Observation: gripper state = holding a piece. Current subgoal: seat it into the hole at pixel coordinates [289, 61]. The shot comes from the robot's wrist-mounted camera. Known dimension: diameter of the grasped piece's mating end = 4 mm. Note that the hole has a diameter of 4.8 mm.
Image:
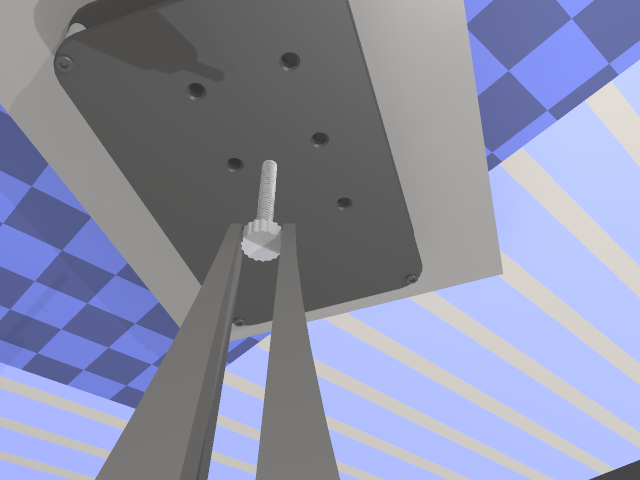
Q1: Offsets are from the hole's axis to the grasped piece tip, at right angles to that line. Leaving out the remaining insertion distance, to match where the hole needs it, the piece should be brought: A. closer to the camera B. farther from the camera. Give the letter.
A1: A
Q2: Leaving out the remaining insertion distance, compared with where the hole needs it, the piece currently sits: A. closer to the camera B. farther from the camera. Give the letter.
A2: B
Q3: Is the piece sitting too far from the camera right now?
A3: Yes
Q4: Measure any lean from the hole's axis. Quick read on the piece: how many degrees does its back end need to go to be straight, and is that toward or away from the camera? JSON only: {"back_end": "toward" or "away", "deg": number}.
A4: {"back_end": "away", "deg": 2}
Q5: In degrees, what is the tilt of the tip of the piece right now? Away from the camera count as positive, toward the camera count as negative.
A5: +2°
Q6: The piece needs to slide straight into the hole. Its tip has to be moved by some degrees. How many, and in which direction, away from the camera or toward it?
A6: 2 degrees, toward the camera.
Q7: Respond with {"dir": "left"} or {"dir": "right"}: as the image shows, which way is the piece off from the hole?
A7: {"dir": "left"}
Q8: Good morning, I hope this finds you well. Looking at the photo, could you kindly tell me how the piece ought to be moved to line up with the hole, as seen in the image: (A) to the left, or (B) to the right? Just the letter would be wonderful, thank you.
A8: B
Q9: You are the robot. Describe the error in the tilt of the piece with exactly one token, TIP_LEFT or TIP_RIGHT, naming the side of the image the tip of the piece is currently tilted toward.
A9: TIP_RIGHT
